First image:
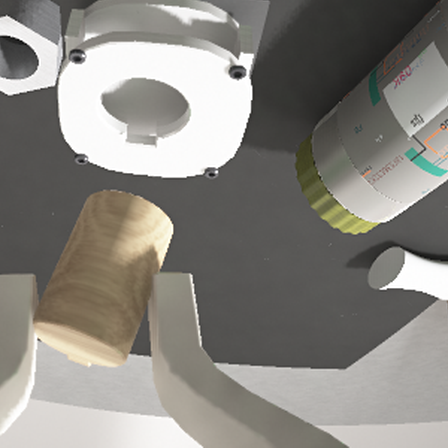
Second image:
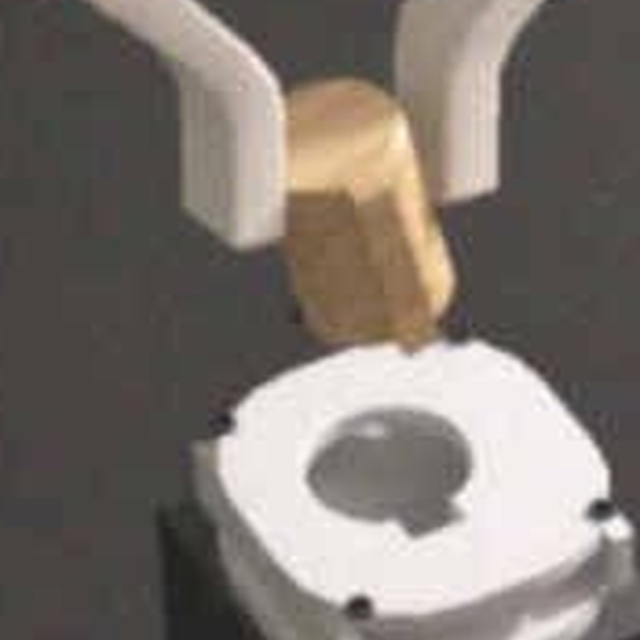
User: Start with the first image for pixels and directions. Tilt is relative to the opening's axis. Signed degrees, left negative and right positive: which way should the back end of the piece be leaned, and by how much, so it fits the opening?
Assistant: +12°

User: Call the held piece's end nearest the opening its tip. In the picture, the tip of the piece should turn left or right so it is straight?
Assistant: left
